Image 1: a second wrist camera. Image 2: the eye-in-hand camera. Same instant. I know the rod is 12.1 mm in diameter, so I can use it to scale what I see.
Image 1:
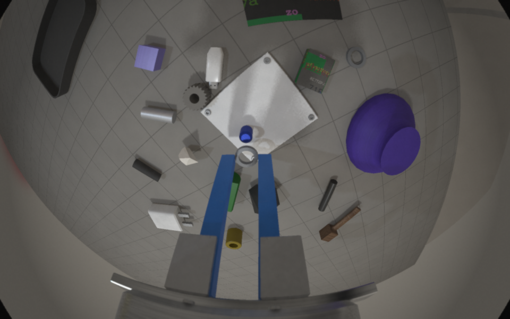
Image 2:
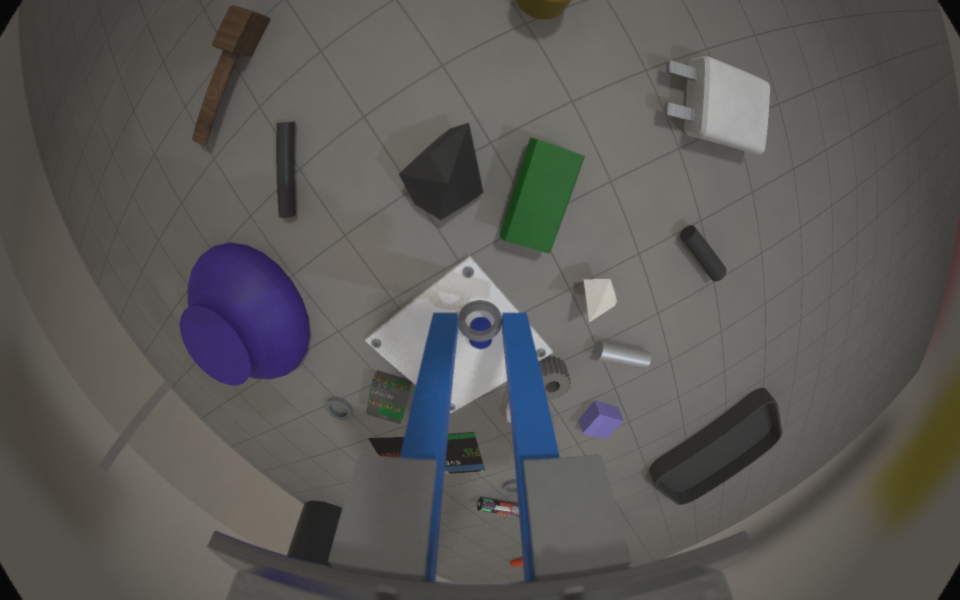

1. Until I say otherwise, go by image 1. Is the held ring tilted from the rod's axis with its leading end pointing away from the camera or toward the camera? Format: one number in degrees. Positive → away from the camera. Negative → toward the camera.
0
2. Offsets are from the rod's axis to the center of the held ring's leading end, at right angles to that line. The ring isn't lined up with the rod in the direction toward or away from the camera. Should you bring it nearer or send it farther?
Nearer
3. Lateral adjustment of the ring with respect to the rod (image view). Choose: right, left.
Left
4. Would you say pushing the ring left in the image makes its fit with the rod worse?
No
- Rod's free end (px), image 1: (245, 138)
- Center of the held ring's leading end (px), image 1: (246, 155)
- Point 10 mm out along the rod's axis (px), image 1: (244, 143)
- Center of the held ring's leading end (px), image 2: (480, 318)
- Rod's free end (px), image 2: (480, 342)
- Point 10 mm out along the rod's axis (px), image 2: (480, 353)
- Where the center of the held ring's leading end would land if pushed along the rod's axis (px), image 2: (480, 315)
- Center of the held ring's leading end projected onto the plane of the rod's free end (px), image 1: (246, 153)
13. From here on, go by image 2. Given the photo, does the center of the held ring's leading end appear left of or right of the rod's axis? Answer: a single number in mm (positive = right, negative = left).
-0.3
